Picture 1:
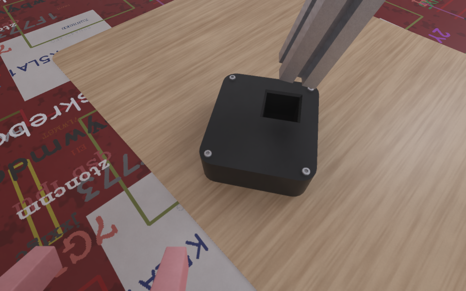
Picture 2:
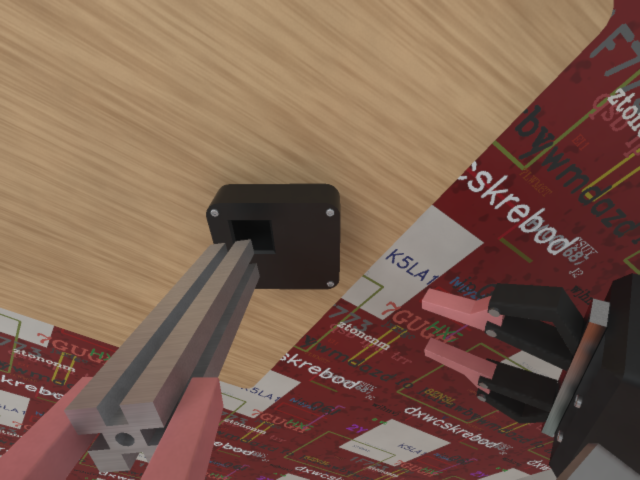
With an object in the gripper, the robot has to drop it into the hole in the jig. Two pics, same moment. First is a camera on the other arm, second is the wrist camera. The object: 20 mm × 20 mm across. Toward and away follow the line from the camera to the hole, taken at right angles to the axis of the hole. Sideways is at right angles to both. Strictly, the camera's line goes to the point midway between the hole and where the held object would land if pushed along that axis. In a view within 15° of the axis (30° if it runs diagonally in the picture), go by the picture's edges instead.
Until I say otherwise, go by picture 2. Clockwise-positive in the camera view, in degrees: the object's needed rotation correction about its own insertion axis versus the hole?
8°
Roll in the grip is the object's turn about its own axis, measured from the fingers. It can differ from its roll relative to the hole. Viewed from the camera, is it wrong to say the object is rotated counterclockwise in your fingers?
No
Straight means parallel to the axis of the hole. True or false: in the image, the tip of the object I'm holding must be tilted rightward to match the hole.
False
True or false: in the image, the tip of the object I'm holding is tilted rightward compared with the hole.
True
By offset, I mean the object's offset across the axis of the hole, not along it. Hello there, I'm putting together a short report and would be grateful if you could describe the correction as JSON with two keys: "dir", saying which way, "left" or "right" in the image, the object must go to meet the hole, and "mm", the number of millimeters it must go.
{"dir": "right", "mm": 4.2}
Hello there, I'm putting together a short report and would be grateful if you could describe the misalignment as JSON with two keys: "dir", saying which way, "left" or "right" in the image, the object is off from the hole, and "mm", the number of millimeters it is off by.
{"dir": "left", "mm": 4.2}
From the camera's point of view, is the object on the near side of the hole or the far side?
The near side.
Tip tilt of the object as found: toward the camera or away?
As found, the tip is tilted 14° away from the camera.
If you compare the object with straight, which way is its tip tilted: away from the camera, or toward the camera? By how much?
Away from the camera, 14 degrees
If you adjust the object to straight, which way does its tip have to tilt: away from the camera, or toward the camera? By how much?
Toward the camera, 14 degrees
